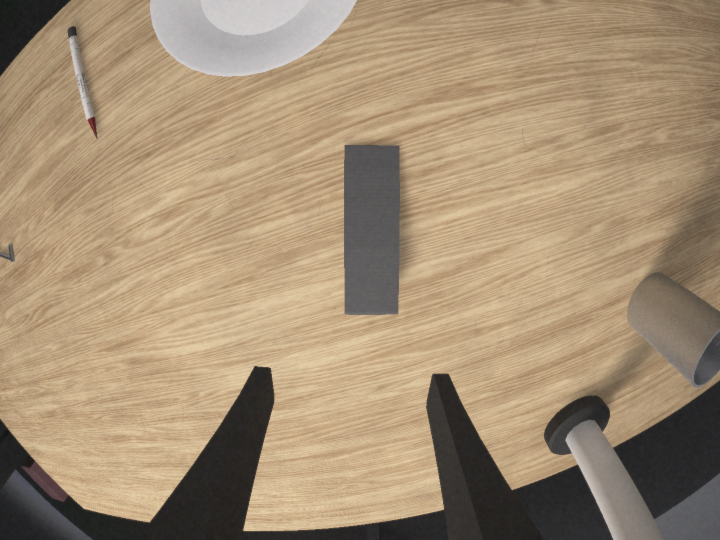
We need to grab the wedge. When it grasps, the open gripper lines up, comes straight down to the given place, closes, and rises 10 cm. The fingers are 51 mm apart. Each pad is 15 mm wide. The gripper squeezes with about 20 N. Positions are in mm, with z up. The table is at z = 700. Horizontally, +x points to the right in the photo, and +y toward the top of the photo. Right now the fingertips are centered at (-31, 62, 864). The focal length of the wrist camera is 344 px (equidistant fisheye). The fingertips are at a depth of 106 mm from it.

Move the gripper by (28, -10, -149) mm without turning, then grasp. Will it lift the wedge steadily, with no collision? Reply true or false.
false
